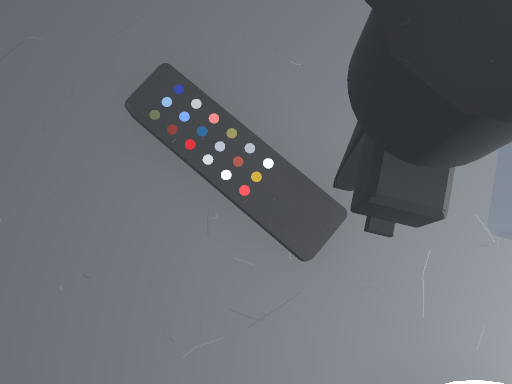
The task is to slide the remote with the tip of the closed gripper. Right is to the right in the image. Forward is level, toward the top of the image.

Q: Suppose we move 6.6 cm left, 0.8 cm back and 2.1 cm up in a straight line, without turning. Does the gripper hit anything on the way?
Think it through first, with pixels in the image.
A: Path of the gripper's tip: (341, 185) to (241, 190)
Height above the table: 1.1 cm to 3.3 cm
After 1.0 cm, a finger hits the remote at (319, 187).
Answer: Yes
